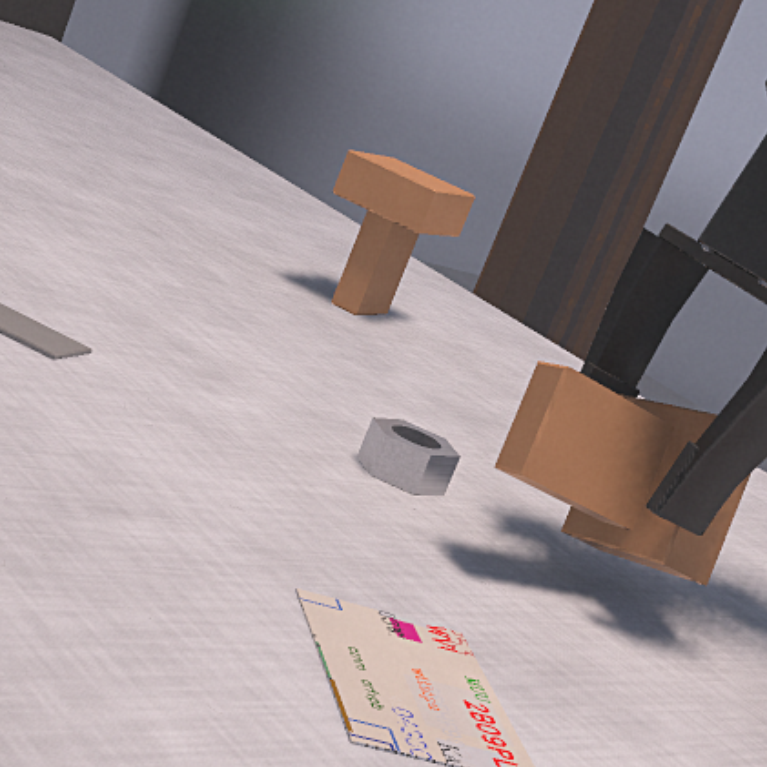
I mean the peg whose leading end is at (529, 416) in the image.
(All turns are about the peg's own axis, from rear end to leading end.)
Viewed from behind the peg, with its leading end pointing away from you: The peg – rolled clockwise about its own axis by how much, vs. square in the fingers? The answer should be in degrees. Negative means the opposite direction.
+18

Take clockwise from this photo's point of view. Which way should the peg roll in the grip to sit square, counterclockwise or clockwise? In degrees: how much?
Clockwise, 18 deg
